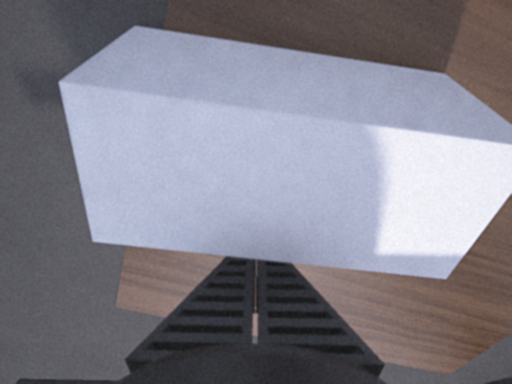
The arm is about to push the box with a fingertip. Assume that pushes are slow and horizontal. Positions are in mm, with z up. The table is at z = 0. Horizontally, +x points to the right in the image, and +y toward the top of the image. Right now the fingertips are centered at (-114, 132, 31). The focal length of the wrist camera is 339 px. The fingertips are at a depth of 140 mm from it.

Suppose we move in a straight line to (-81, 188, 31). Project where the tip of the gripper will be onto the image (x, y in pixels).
(360, 128)

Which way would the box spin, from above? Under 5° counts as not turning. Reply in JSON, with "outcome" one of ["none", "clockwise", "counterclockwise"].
{"outcome": "counterclockwise"}
